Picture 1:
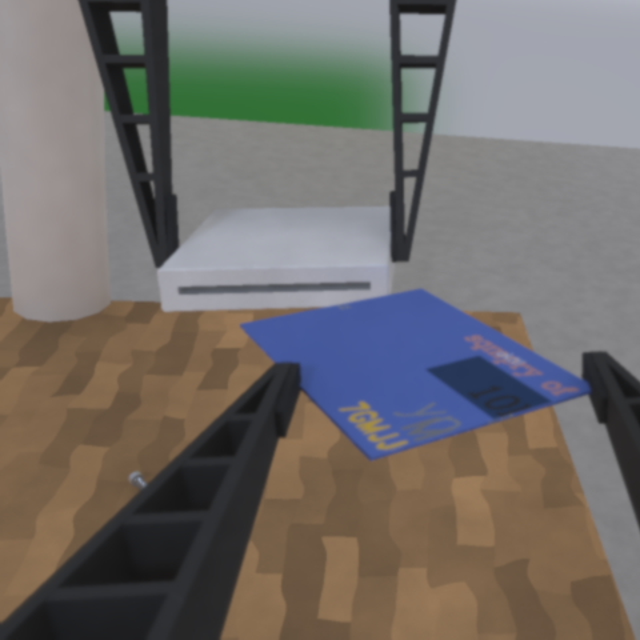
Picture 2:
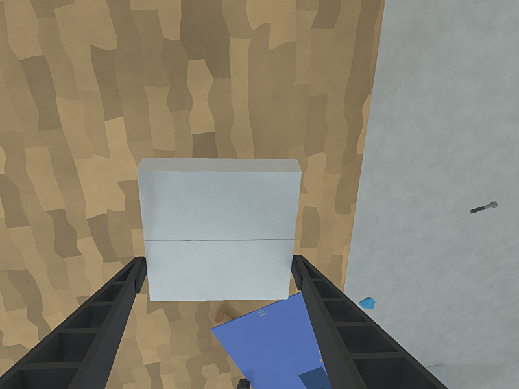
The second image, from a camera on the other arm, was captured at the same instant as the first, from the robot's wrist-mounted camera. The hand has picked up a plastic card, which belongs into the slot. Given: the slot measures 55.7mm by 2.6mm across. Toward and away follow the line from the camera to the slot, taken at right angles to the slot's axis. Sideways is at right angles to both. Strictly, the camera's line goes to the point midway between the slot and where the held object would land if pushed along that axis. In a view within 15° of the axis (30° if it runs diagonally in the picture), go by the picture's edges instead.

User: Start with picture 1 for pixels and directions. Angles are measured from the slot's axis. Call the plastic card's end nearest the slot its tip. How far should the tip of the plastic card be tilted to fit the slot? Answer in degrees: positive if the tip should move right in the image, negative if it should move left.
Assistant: +24°

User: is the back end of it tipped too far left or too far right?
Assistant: right

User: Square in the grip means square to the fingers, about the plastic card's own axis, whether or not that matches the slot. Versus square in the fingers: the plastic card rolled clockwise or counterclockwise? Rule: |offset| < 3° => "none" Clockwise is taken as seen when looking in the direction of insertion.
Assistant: none

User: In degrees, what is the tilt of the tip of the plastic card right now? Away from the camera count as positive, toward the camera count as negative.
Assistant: +14°

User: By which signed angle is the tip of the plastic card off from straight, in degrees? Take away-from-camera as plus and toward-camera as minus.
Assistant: +14°
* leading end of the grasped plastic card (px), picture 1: (335, 306)
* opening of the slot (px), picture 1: (275, 288)
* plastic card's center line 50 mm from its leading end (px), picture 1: (414, 364)
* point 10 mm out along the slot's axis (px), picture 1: (269, 300)
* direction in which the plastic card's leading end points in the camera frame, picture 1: [-0.56, -0.21, 0.80]
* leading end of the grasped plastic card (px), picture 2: (257, 309)
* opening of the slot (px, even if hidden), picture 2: (220, 291)
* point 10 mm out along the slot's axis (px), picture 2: (220, 306)
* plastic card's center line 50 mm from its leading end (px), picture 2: (294, 369)
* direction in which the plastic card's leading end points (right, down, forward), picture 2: [-0.42, -0.80, -0.43]
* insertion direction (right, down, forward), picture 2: [0.05, -0.88, -0.48]
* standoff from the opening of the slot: 0.0137 m
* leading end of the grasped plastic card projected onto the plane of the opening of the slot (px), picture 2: (258, 289)
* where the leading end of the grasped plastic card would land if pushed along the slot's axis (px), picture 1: (340, 289)

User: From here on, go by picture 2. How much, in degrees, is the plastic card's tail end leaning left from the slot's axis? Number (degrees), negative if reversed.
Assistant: -28

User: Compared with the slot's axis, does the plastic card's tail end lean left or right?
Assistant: right
